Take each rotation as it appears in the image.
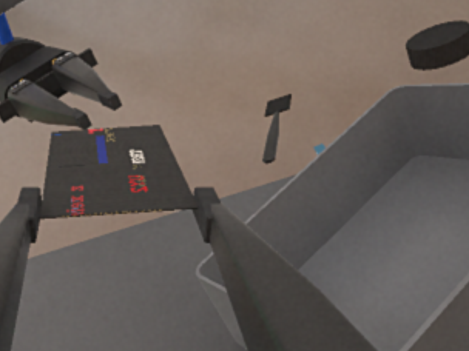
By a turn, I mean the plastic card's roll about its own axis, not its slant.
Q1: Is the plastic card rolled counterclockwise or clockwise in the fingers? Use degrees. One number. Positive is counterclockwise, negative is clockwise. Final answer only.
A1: 3

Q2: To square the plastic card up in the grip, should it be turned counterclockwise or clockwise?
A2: clockwise

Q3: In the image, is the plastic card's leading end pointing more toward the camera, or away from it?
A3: away
